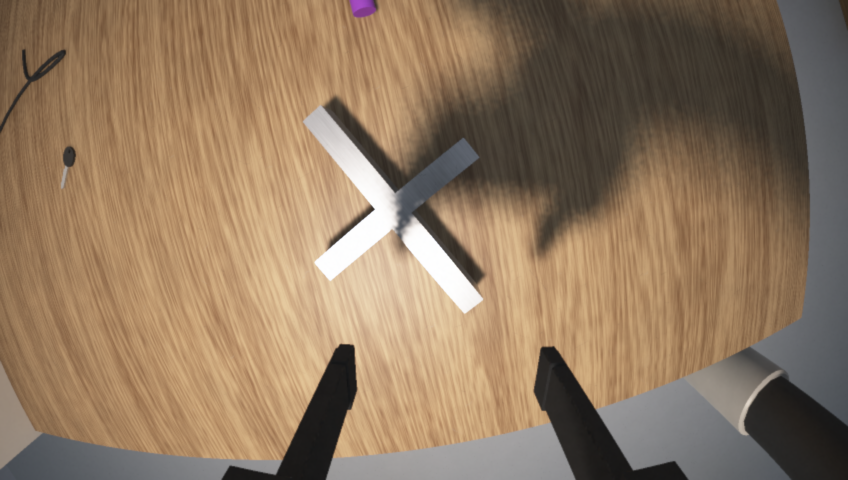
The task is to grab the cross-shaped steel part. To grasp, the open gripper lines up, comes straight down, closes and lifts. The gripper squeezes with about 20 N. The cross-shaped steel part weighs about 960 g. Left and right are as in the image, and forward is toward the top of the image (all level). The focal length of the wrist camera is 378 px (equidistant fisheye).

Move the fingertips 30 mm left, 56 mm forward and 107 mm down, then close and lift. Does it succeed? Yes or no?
Yes

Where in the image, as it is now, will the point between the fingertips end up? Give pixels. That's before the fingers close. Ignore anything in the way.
(395, 209)

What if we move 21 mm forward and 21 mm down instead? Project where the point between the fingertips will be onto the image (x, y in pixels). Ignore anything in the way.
(446, 308)

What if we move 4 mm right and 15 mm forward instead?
(459, 340)

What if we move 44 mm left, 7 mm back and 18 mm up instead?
(340, 406)

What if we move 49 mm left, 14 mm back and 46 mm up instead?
(312, 464)

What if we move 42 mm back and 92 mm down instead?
(440, 353)

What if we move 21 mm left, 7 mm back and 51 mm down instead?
(405, 335)

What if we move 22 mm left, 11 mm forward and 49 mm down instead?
(402, 307)
